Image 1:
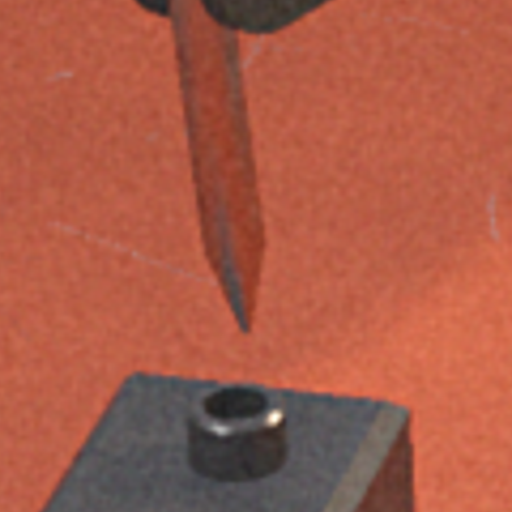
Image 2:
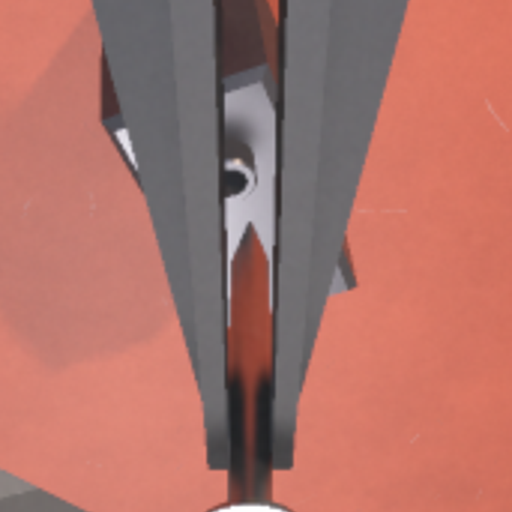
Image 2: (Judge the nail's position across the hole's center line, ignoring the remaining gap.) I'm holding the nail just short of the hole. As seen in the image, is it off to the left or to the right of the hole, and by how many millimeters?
To the right, 2.4 mm
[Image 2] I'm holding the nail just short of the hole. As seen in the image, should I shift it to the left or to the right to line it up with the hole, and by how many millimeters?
To the left, 2.4 mm
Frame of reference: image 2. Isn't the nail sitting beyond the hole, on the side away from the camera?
Yes
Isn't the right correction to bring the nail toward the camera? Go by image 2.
Yes
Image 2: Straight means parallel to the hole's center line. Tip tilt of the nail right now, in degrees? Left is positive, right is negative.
-5°
